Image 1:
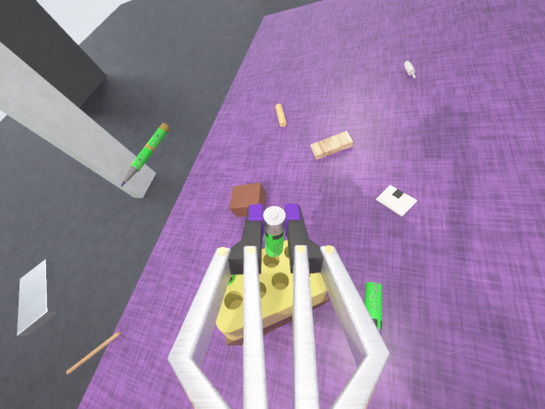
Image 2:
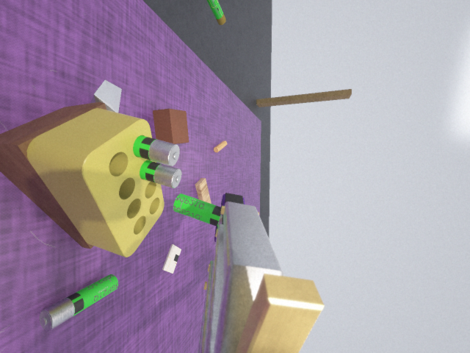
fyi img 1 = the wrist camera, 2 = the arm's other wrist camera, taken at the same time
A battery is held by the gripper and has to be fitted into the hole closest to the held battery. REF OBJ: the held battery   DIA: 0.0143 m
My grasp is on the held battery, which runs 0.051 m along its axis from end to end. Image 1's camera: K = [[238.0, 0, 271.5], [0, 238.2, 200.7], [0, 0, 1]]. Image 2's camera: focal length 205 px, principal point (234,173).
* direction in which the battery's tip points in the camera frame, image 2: [-0.94, -0.29, 0.17]
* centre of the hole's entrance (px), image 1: (271,259)
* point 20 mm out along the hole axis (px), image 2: (173,196)
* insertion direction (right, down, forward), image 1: [0.02, 0.62, 0.78]
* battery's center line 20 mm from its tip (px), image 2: (201,210)
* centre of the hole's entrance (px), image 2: (150,189)
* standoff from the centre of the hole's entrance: 24.7 mm
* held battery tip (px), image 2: (177,202)
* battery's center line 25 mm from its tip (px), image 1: (274,233)
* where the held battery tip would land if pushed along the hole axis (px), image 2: (149,193)
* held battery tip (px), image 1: (274,248)
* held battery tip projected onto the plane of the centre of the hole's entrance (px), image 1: (274,261)
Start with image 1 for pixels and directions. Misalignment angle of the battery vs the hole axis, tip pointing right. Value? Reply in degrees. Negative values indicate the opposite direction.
-1
